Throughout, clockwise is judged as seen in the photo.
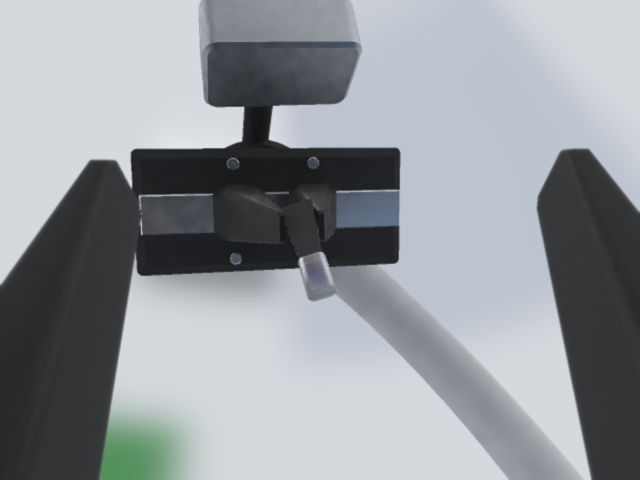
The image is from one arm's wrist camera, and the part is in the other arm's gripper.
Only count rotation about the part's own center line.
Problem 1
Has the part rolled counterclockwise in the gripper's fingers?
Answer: Yes
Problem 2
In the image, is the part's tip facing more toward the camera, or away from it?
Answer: Toward
